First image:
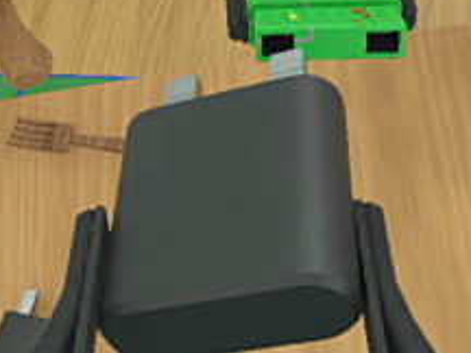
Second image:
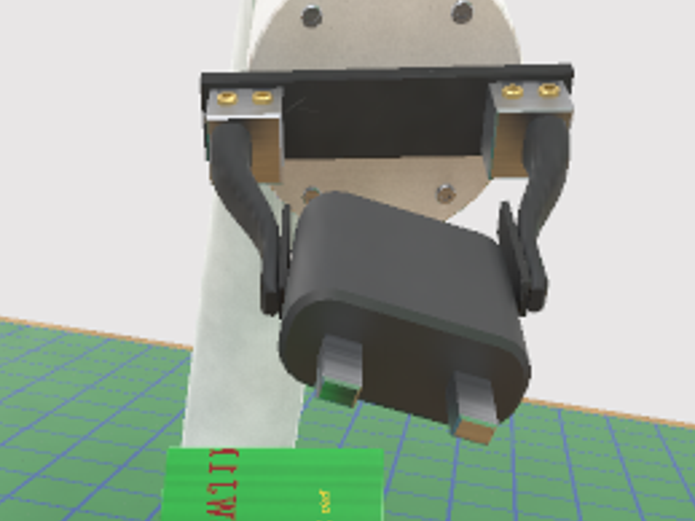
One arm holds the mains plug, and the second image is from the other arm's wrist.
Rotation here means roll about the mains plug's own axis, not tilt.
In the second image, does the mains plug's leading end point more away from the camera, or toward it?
toward
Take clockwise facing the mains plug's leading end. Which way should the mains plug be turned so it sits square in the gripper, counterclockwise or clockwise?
counterclockwise
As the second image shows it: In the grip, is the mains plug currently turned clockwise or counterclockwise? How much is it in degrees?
17° clockwise
